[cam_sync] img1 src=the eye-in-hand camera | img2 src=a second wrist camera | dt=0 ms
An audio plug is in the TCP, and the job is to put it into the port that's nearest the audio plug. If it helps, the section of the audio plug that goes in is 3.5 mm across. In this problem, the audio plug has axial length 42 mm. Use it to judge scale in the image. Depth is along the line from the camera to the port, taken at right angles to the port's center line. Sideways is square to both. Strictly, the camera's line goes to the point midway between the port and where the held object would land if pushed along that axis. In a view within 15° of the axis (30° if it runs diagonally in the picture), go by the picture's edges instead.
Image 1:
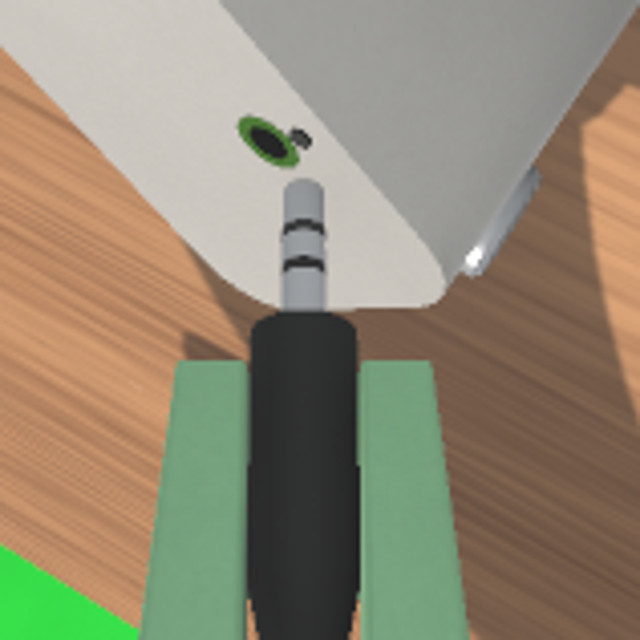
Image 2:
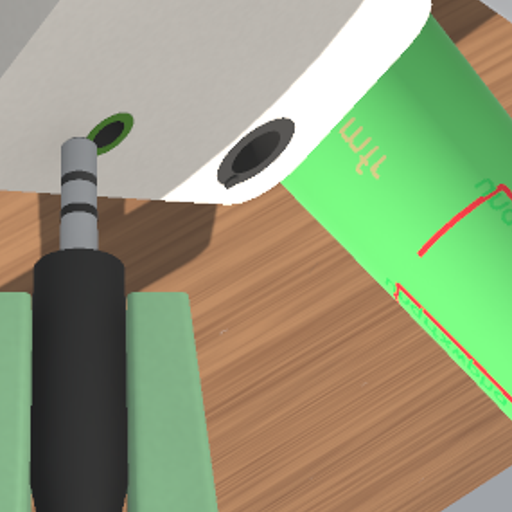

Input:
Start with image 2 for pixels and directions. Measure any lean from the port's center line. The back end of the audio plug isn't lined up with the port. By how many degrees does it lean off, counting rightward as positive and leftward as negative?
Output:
-30°

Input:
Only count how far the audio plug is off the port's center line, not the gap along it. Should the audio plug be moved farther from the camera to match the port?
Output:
Yes
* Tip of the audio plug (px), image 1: (303, 187)
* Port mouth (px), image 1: (268, 142)
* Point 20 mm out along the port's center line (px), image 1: (131, 323)
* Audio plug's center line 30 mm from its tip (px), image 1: (303, 521)
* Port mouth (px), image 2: (108, 134)
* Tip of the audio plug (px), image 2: (79, 143)
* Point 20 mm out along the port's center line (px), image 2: (222, 283)
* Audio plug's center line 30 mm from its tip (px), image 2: (79, 430)
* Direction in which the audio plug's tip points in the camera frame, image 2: [0.00, -0.89, 0.45]
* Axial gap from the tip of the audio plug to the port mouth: 1 mm
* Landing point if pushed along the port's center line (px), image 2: (74, 137)
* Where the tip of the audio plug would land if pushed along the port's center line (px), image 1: (308, 180)

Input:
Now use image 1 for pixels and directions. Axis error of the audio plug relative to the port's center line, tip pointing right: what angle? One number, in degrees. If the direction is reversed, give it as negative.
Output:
-30

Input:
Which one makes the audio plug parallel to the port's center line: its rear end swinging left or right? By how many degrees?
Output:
Left, 30°

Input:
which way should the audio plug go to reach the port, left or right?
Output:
left
